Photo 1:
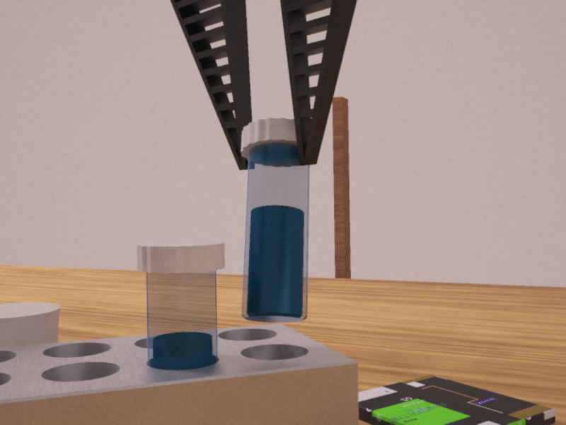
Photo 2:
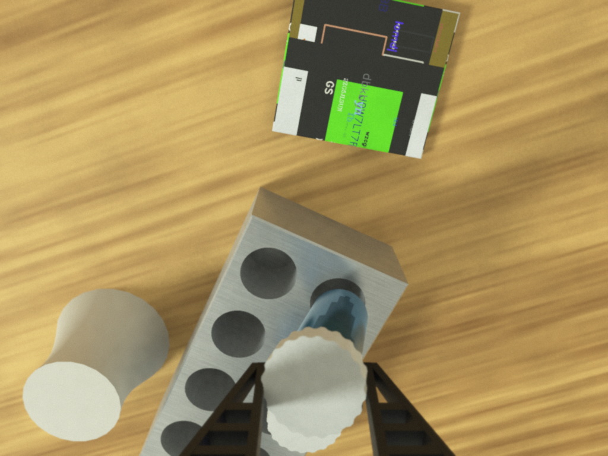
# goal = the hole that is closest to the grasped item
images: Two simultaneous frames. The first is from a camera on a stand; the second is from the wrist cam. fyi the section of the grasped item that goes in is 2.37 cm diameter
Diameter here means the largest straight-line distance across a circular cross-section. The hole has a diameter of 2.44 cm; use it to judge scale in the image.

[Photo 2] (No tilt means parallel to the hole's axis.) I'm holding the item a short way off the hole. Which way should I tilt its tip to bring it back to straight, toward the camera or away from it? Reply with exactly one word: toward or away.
toward
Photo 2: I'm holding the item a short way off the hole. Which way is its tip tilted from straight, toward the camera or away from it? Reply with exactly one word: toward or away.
away
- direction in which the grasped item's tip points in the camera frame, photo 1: [-0.03, 0.96, -0.27]
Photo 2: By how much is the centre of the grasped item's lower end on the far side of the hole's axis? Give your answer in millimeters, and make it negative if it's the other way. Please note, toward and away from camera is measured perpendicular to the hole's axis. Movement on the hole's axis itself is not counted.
0
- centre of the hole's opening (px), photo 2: [337, 303]
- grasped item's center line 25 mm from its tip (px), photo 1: [276, 251]
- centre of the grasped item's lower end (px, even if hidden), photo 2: [339, 316]
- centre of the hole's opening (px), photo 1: [274, 351]
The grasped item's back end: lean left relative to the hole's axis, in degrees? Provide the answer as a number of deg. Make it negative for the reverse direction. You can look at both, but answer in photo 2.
8
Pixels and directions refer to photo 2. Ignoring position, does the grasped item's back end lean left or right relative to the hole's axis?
left
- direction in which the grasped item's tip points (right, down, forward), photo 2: [0.17, -0.10, 0.98]
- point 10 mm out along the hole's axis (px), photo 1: [274, 323]
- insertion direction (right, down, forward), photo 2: [0.00, -0.34, 0.94]
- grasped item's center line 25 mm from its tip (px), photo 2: [332, 335]
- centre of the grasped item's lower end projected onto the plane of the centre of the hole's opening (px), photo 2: [337, 303]
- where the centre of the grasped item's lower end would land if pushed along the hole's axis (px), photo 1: [274, 351]
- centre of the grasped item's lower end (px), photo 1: [274, 319]
